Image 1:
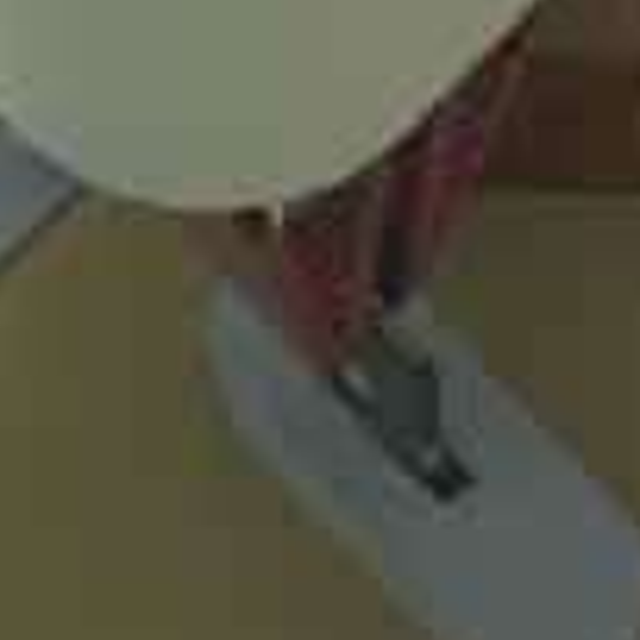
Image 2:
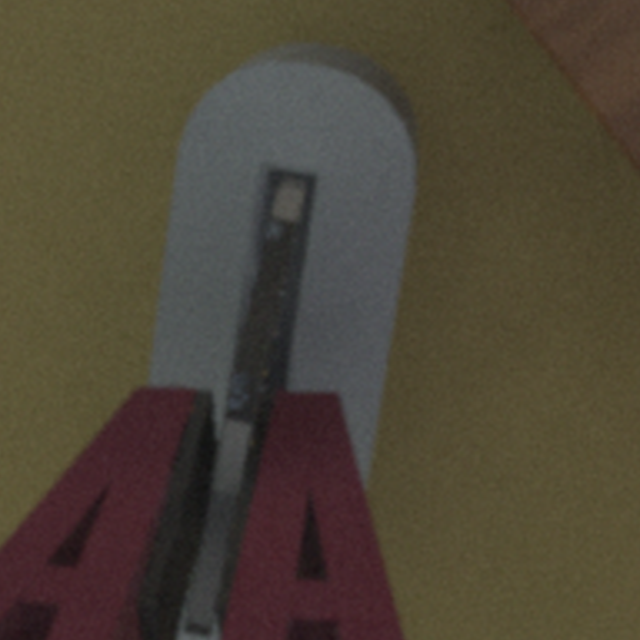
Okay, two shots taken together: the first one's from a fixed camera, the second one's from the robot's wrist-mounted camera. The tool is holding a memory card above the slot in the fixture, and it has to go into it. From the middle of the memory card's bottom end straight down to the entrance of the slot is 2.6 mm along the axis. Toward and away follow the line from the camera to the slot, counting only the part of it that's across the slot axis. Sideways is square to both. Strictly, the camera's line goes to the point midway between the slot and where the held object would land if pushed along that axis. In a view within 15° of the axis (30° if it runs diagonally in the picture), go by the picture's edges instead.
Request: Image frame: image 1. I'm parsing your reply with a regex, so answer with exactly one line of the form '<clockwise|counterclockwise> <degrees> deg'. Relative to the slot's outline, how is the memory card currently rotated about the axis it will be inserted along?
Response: clockwise 4 deg
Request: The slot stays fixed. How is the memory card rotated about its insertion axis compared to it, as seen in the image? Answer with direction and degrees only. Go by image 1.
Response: clockwise 4 degrees
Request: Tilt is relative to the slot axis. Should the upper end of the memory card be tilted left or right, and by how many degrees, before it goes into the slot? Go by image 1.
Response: Left, 6 degrees
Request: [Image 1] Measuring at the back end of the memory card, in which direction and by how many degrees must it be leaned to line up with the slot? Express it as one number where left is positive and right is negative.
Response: +6°
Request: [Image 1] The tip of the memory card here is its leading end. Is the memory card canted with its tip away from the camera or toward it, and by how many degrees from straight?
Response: Tip away from the camera, 11°
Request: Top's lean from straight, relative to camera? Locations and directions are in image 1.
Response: 11° toward the camera.
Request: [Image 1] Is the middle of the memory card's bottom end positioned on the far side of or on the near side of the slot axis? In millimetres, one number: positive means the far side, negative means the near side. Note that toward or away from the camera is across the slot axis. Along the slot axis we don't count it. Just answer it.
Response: 2.0
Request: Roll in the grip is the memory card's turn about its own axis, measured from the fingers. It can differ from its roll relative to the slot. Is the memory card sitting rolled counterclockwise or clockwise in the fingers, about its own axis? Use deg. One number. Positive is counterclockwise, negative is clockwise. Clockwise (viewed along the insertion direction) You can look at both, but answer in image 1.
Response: -13
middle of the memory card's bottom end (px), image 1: (362, 382)
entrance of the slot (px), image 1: (380, 406)
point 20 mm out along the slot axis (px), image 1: (345, 321)
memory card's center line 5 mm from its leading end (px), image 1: (361, 367)
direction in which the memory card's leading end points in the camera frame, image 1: [-0.17, 0.21, 0.96]
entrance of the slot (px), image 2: (271, 312)
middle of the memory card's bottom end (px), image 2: (269, 297)
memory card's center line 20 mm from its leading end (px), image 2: (241, 421)
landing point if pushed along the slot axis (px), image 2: (273, 289)
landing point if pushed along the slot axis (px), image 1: (366, 393)
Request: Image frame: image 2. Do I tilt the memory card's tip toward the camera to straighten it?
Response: No.
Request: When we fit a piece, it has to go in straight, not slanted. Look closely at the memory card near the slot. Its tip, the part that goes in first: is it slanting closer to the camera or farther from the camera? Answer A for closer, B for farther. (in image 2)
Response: A
